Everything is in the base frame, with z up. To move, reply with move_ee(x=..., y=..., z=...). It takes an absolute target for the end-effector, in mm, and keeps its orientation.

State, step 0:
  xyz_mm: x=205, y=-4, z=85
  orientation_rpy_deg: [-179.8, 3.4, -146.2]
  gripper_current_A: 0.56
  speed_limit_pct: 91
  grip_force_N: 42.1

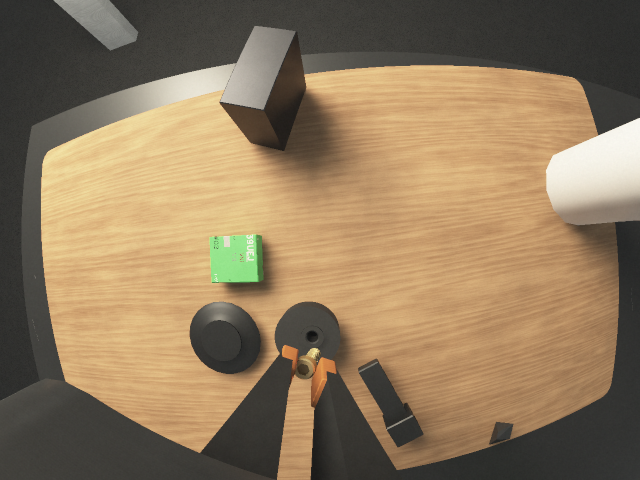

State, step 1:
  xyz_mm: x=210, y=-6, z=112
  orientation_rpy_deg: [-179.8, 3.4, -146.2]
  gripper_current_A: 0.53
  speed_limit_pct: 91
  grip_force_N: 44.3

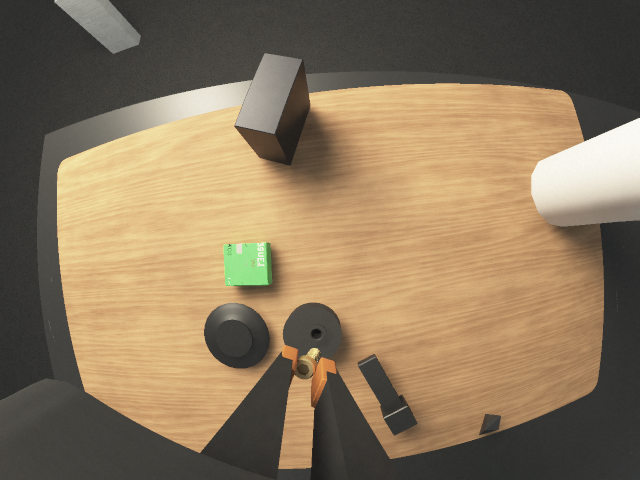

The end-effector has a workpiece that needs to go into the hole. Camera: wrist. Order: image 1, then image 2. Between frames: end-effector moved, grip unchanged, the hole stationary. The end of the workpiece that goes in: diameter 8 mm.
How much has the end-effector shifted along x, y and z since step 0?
x=5, y=-2, z=27
